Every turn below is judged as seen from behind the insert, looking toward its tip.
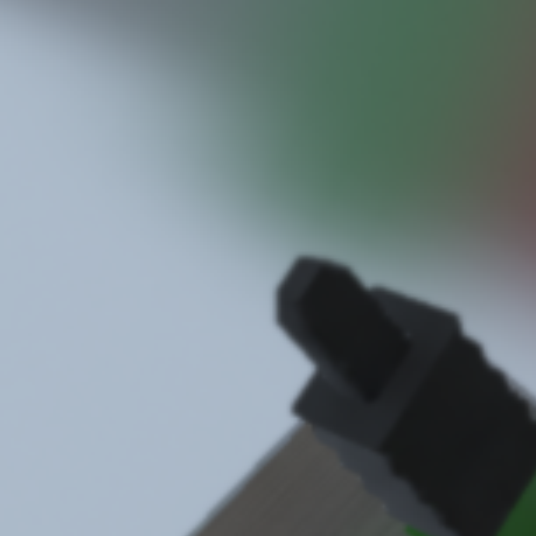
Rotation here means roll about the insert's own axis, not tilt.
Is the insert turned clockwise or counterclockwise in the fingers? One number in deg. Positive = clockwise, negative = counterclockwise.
11
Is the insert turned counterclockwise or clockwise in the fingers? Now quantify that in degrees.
clockwise, 11°
